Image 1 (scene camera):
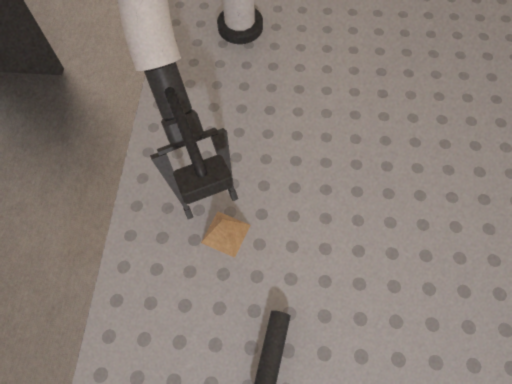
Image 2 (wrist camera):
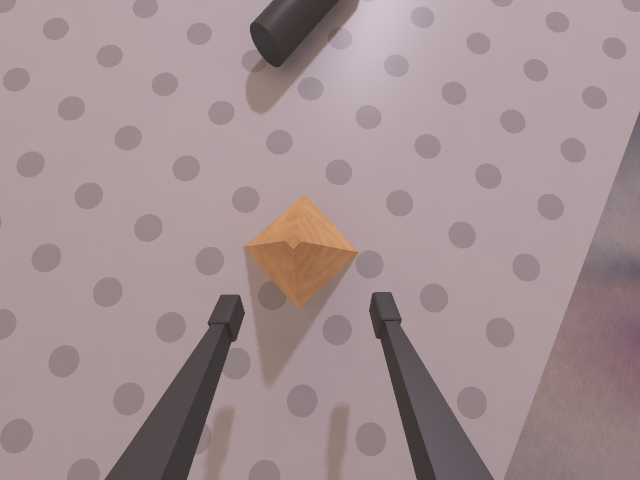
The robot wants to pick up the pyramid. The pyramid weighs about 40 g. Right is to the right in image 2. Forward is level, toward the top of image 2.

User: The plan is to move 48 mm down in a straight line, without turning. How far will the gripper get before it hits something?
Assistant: About 42 mm
